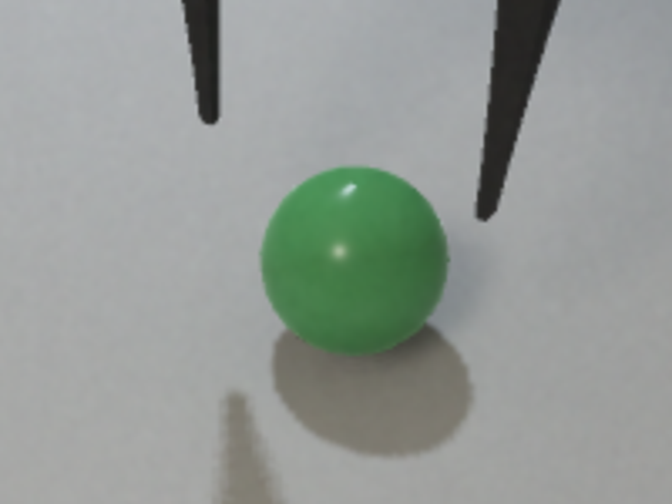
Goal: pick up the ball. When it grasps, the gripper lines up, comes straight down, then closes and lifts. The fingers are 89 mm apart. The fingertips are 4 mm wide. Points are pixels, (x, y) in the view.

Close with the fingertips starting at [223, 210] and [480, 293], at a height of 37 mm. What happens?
It's held firmly, and lifts cleanly.
